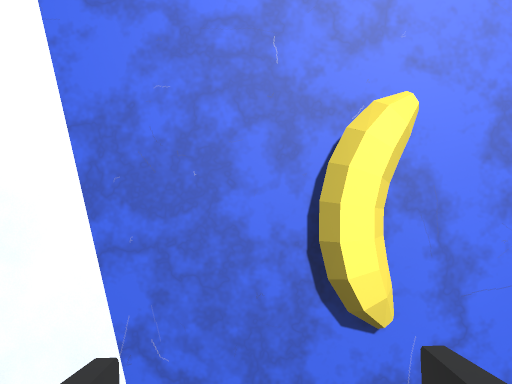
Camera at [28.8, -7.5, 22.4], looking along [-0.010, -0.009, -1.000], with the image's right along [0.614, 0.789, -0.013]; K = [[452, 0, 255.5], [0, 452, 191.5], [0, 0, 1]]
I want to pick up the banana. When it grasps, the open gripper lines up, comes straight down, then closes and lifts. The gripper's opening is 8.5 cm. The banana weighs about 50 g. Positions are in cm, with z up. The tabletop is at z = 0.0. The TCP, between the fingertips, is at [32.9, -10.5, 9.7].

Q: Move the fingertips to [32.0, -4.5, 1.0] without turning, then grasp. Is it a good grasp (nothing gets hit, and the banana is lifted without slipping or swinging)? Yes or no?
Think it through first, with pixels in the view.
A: Open fingertips: [262, 211] and [442, 203]
Their height above the table: 1.0 cm
Way in: clear.
The fingers overlap it by 1.6 cm from their tips.
Width at the pads: 3.1 cm
Once gripped, the pads press on it about 5° from head-on.
Weight: about 50 g
Center of mass: [363, 206], 0.5 cm horizontally from the middle of where it's gripped
The pads can hold that.
Answer: Yes

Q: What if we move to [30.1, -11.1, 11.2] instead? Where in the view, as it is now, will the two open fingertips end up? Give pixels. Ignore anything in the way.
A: [12, 328] and [351, 315]

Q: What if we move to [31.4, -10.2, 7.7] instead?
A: [116, 312] and [376, 302]
